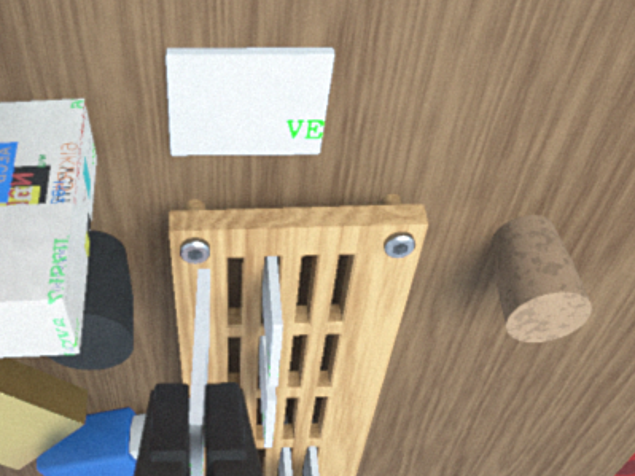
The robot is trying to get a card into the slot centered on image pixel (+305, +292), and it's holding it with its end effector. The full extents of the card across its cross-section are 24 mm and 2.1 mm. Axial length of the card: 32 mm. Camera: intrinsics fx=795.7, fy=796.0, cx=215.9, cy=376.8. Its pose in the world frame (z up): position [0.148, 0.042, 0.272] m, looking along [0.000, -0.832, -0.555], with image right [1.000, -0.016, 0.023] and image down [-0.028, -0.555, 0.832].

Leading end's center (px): (204, 307)
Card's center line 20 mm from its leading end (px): (199, 396)
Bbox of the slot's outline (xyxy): [294, 256, 317, 324]
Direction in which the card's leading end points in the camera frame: [0.04, -0.85, 0.52]
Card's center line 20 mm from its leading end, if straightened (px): (205, 394)
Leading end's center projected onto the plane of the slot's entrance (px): (202, 209)
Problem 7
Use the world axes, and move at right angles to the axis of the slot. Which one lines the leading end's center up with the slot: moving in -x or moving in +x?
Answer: +x
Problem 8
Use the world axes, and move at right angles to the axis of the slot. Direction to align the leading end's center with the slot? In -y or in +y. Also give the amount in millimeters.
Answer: -y, 28.7 mm
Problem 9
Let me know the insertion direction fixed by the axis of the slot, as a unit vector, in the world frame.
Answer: [0.00, 0.00, -1.00]
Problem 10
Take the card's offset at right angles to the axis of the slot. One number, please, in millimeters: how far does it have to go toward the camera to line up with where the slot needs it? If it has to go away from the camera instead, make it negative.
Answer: -30.4 mm
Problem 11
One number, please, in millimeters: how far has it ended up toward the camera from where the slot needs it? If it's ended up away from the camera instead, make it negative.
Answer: +30.4 mm
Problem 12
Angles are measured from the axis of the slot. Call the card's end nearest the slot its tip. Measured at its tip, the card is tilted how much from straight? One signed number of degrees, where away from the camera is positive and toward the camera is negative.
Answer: -2°
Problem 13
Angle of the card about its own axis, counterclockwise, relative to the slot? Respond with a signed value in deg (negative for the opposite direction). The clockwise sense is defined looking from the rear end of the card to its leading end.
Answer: -2
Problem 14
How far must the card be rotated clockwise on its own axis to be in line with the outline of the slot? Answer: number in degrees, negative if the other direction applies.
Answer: -2
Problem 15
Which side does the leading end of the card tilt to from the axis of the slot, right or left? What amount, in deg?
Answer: Right, 4°
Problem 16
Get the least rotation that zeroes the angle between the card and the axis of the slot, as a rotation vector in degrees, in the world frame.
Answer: [-2, 3, 0]
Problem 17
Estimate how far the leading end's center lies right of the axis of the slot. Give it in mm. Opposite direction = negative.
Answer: -22.0
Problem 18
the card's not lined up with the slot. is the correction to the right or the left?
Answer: to the right
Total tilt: 4°
